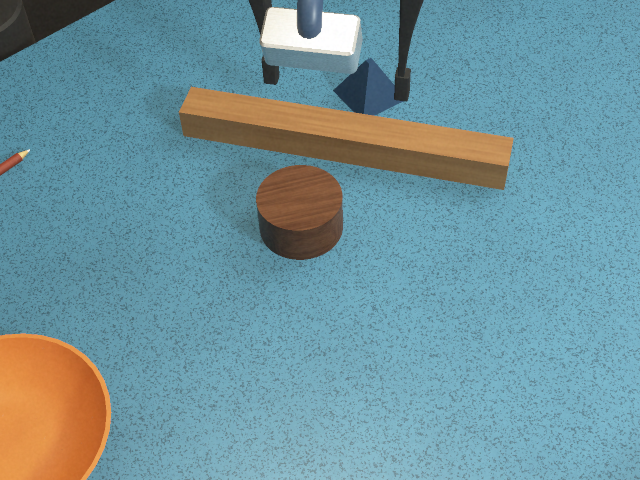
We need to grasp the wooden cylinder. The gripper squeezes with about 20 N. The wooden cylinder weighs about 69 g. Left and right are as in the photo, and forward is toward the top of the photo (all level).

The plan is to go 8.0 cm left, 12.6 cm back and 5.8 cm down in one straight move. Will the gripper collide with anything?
No
